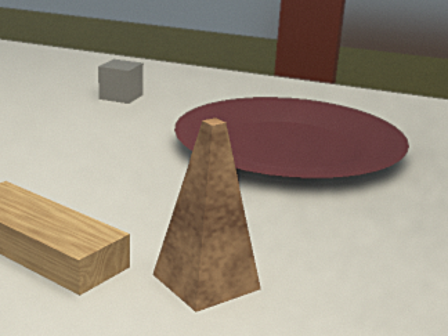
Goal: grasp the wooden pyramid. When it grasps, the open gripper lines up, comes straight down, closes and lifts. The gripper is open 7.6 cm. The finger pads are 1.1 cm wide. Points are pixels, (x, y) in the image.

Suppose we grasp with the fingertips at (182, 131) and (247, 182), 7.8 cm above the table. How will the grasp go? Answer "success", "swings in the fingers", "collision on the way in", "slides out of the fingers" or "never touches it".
success
